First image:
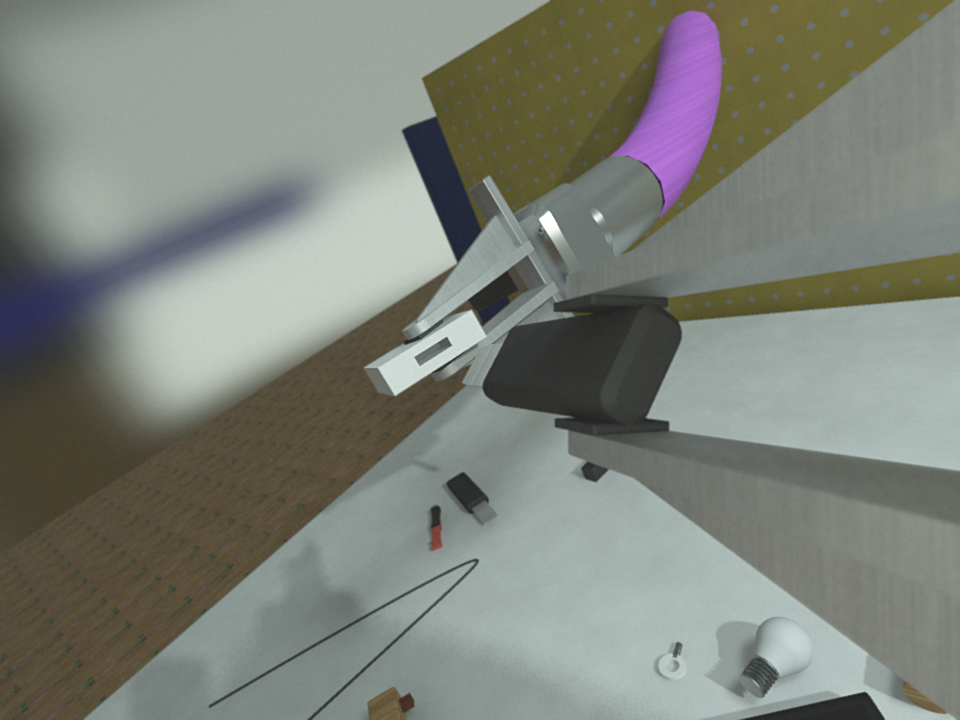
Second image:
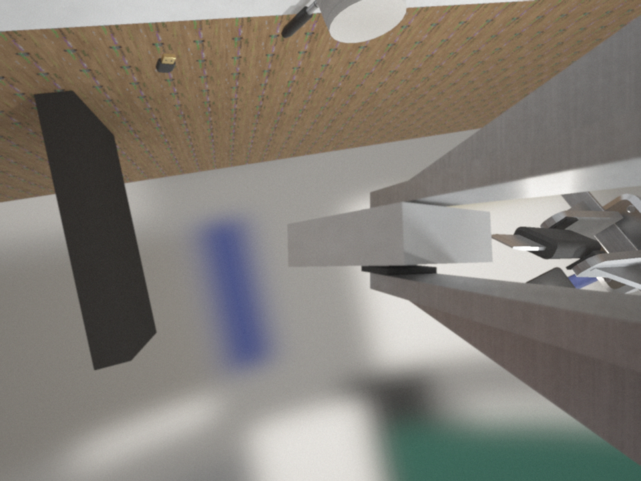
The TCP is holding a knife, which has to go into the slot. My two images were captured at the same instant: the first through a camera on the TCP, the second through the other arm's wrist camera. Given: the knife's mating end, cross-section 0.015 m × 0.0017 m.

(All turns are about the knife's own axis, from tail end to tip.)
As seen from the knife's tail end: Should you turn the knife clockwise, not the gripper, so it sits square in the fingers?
no
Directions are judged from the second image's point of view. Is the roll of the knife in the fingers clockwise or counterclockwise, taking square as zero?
counterclockwise
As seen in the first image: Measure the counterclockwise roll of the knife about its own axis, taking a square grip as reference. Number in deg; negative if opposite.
-30
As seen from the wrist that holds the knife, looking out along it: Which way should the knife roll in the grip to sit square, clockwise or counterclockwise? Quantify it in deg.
30° counterclockwise
